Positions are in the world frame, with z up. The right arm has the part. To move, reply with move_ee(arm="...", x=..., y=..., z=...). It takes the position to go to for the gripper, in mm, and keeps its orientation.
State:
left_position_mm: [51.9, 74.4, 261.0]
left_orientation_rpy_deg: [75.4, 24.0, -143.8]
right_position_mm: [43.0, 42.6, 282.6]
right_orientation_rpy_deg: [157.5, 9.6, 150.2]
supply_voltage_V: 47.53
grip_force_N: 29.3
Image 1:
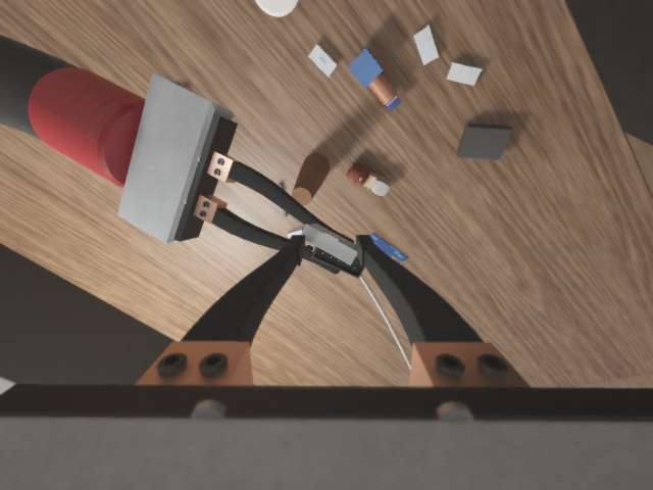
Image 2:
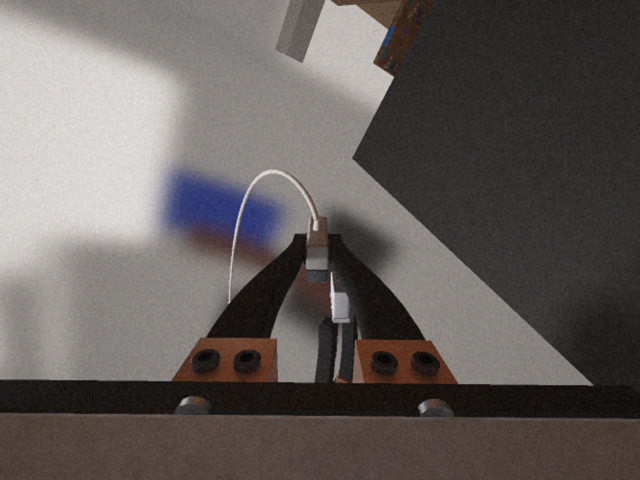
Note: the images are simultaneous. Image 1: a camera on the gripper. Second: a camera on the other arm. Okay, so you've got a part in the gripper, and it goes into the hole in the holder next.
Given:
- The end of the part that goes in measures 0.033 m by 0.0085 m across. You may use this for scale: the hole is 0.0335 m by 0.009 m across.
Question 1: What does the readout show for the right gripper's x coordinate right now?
43.0
